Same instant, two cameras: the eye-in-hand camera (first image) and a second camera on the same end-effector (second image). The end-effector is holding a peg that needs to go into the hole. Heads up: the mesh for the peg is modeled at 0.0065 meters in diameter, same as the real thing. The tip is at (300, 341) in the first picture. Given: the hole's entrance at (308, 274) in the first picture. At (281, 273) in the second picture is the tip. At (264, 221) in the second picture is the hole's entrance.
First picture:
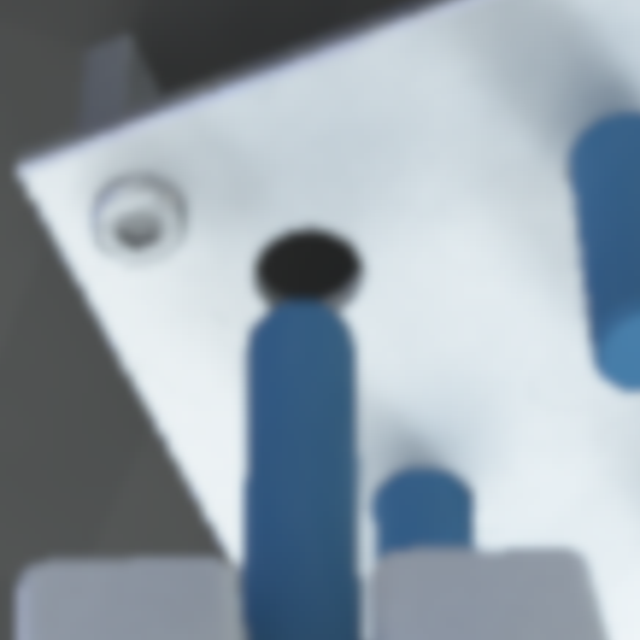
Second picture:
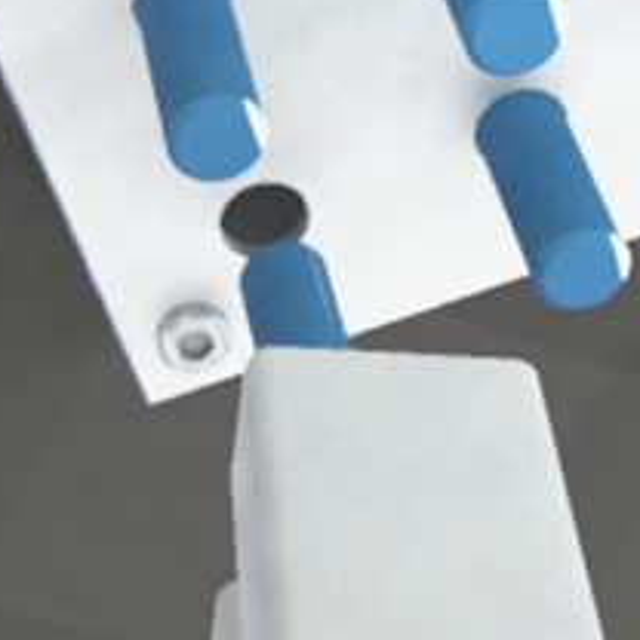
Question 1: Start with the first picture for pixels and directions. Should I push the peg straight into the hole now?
Yes. It's lined up and straight, so guide it straight in.
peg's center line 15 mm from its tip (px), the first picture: (301, 503)
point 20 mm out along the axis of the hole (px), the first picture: (309, 484)
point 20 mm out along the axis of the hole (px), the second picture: (308, 384)
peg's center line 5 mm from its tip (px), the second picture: (292, 314)
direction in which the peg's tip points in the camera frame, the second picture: [-0.07, -0.67, 0.74]
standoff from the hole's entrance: 6.2 mm
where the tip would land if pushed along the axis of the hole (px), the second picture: (269, 226)
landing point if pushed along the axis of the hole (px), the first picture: (300, 280)
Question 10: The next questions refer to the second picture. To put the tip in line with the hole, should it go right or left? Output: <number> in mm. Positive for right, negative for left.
-0.2
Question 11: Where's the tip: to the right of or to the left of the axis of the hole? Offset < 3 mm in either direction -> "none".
none
